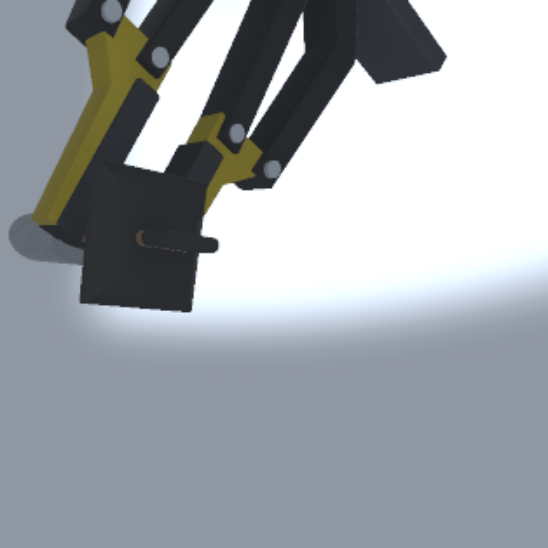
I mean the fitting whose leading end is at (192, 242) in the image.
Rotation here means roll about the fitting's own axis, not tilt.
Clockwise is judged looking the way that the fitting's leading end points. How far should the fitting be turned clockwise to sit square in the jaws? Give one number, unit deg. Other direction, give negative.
-26
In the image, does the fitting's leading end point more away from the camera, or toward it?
toward
